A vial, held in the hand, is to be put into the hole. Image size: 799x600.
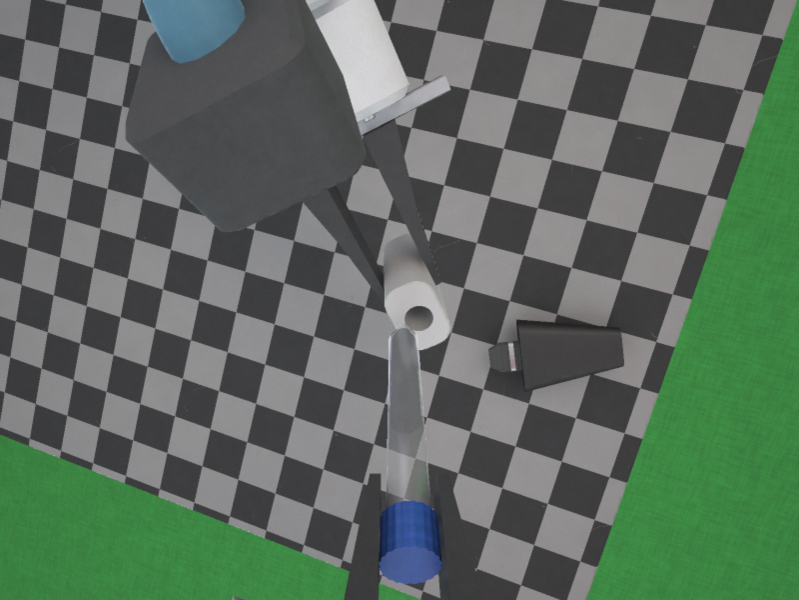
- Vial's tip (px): (403,326)
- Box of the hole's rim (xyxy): [404, 305, 433, 331]
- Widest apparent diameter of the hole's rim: 29 px
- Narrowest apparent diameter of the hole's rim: 25 px
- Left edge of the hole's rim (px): (404,320)
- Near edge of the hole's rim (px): (417,306)
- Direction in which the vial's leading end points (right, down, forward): [-0.01, -0.49, 0.87]
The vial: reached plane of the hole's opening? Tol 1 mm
Yes
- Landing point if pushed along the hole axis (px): (403,326)
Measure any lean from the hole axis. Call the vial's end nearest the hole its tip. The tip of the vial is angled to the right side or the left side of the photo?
It is angled to the right side.
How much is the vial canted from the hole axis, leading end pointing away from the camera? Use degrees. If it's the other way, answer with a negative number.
-2
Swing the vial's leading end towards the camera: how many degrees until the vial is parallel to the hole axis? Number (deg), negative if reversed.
-2
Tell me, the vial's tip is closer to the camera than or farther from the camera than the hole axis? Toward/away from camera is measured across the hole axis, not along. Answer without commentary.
Farther
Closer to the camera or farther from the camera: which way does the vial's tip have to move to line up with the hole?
Closer
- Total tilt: 3 deg
